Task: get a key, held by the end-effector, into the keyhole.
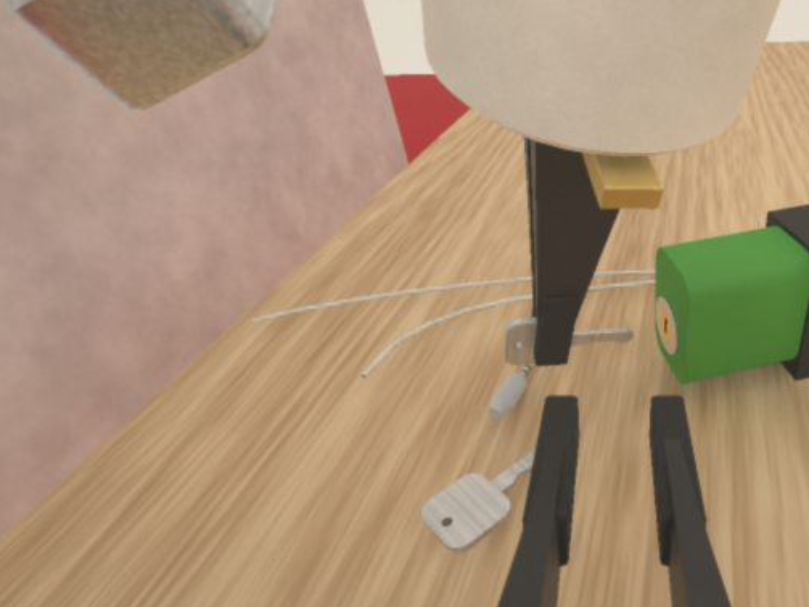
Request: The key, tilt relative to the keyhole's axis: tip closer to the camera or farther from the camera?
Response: Farther
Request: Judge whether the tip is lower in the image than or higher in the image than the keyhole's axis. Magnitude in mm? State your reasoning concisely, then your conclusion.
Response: Tip at (633, 335), keyhole at (665, 325)
Gap along the axis ≈ 14.9 mm
Pushed straight in, it lands at (665, 328)
Its miss has a component of 2.5 px down in the image
Scale that way ≈ 2.3 px/mm
Offset = 2.5 / 2.3 = 1.1 mm
Answer: Lower, 1.1 mm
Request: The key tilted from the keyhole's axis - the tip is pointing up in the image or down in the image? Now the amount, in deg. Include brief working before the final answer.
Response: Tip at (633, 335)
50 mm back along its center line: (516, 342)
If it were straight, that would be at (518, 359)
The difference has a component of 16.9 px up in the image
At about 2.43 px/mm, that's 16.9 / 2.43 = 7.0 mm
Its tail end leans asin(7.0 / 50) = 8° that way, so its tip points down in the image
Answer: Down, 8 degrees
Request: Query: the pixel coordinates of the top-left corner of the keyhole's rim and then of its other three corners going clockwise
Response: (664, 315), (667, 319), (666, 335), (664, 331)
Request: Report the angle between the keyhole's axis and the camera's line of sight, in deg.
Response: 73 degrees
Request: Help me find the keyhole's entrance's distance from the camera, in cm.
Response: 24.7 cm
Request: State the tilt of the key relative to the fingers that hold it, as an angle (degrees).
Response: 90 degrees
